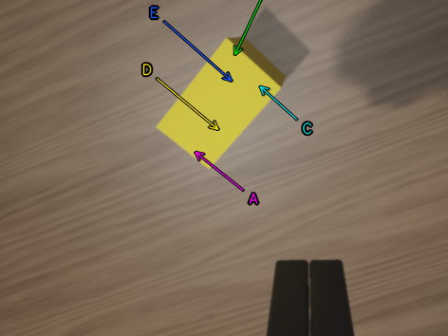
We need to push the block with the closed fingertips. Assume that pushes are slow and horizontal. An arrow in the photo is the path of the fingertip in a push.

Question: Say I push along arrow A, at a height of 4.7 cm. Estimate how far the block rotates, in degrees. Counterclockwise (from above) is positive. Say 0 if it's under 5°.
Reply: -26
